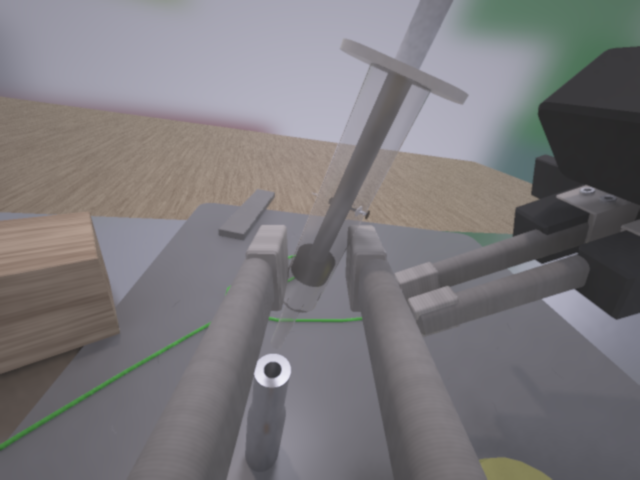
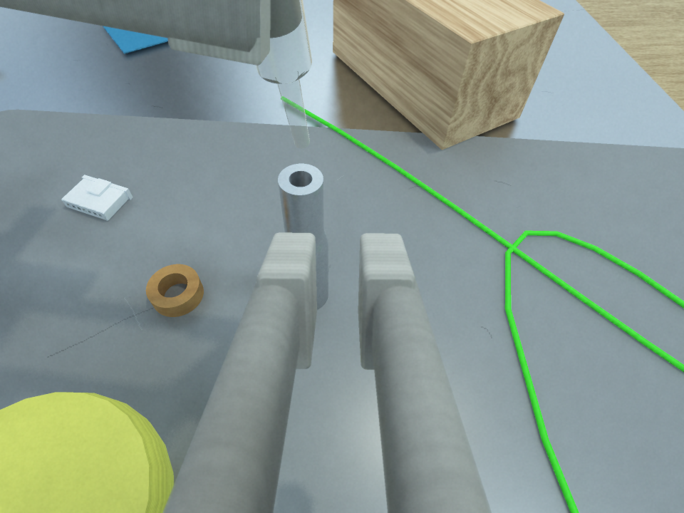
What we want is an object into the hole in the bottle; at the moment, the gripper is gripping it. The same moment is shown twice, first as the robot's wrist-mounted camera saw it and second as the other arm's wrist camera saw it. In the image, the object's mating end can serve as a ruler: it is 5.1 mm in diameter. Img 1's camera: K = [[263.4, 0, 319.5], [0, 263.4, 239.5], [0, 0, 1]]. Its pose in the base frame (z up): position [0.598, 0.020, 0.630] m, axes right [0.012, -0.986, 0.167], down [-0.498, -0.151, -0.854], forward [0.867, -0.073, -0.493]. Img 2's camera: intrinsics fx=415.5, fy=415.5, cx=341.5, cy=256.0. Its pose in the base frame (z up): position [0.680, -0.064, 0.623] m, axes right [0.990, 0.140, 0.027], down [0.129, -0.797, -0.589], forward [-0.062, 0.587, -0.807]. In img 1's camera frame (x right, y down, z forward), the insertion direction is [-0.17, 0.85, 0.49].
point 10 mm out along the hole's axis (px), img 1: (274, 352)
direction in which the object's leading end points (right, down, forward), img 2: [0.07, 0.43, 0.90]
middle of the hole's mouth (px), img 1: (272, 369)
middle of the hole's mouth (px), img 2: (300, 178)

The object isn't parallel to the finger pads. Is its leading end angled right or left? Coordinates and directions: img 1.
left

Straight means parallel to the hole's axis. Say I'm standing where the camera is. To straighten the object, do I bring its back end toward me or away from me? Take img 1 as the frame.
Away
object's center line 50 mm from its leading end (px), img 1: (330, 228)
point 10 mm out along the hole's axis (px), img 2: (298, 151)
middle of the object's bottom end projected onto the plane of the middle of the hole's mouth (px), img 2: (304, 179)
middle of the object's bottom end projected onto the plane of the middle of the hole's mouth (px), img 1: (273, 366)
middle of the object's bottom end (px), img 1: (276, 343)

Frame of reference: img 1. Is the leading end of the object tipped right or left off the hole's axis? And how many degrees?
left, 10.8°

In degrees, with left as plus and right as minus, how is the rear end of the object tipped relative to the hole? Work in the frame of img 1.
-10.8°
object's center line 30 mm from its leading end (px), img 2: (279, 40)

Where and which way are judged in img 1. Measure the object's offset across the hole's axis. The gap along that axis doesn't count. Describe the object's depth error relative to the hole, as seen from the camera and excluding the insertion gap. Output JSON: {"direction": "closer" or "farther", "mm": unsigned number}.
{"direction": "farther", "mm": 1.2}

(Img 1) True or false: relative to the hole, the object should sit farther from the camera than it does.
False
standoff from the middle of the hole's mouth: 13.2 mm
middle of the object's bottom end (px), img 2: (302, 142)

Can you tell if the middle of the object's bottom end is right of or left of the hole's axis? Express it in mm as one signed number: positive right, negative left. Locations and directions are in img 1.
0.1

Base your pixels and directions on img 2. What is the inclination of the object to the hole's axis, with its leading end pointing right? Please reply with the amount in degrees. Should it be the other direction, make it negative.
6.5

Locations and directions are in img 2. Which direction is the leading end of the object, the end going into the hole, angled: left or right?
right
